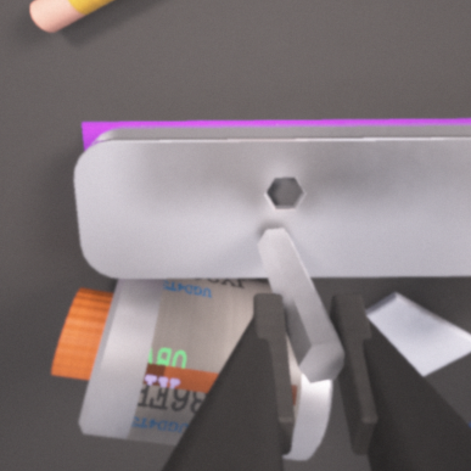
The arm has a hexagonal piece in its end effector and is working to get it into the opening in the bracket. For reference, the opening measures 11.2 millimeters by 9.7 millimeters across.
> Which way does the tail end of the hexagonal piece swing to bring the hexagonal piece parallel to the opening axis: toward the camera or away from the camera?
toward
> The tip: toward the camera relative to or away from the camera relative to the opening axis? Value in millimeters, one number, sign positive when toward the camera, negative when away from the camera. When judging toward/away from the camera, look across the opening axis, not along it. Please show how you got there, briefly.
Tip at [274, 242], opening at [285, 194]
Gap along the axis ≈ 2.0 mm
Pushed straight in, it lands at [274, 238]
Its miss has a component of 42.1 px away from the camera
Scale that way ≈ 3.13 px/mm
Offset = 42.1 / 3.13 = 13.5 mm
Answer: -13.5
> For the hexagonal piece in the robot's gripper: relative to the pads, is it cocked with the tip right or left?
left
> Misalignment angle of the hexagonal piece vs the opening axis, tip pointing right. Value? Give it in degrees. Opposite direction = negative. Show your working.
Tip at [274, 242]
30 mm back along its center line: [312, 335]
If it were straight, that would be at [286, 337]
The difference has a component of 25.6 px right
At about 4.77 px/mm, that's 25.6 / 4.77 = 5.4 mm
Its tail end leans asin(5.4 / 30) = 10° that way, so its tip points left
Answer: -10
